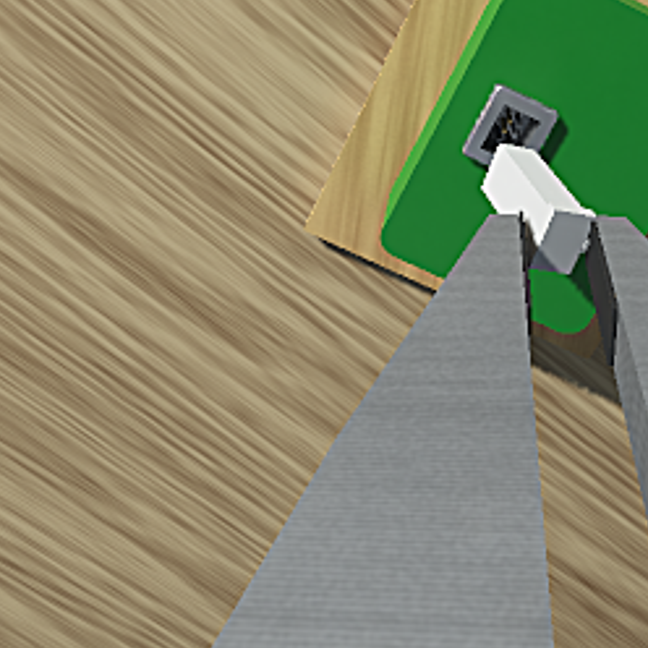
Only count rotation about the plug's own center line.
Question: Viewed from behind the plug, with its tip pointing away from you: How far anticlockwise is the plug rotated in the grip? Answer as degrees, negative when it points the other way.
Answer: -21
